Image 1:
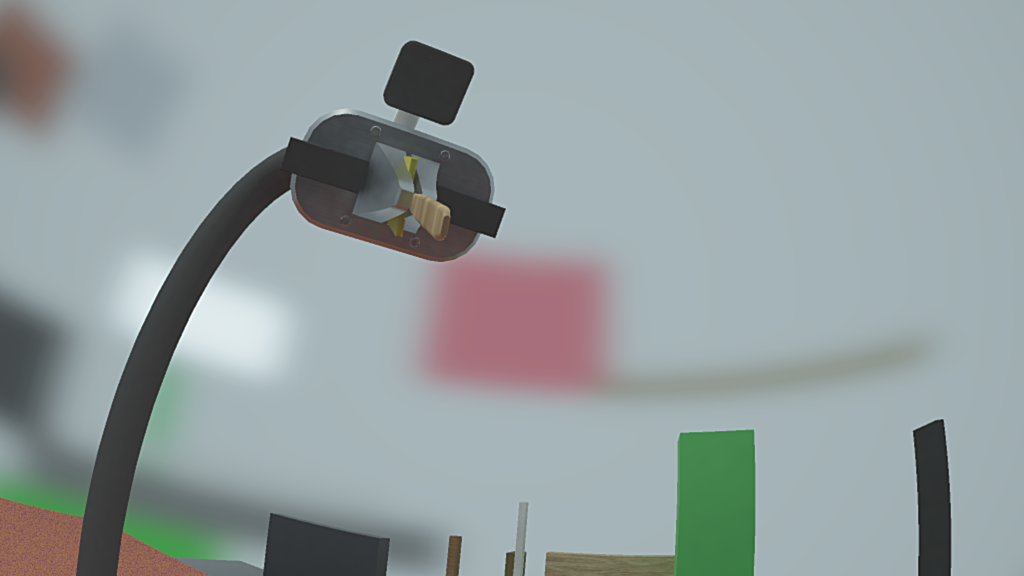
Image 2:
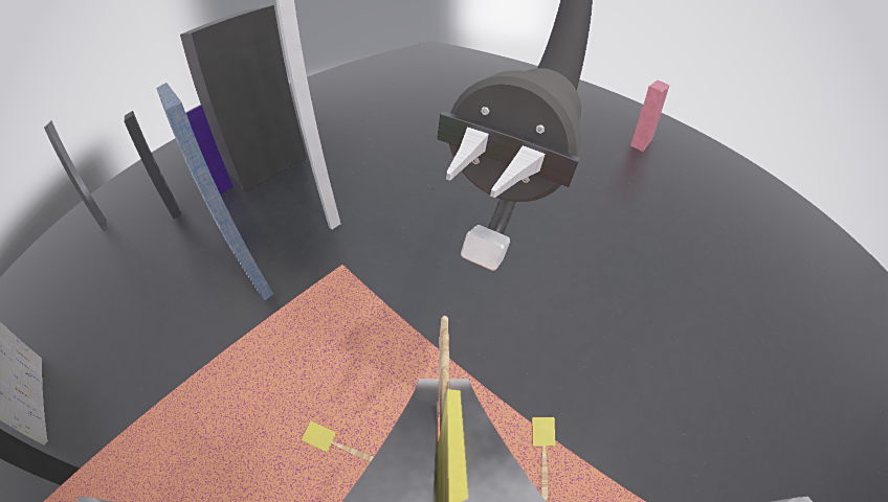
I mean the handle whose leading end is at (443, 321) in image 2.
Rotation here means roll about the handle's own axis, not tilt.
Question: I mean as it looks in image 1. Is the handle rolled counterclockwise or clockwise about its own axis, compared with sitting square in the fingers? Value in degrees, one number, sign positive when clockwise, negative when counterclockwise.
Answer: -8

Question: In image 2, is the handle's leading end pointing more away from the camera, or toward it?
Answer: away

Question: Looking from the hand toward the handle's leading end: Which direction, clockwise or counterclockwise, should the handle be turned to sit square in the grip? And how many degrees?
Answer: counterclockwise, 8°
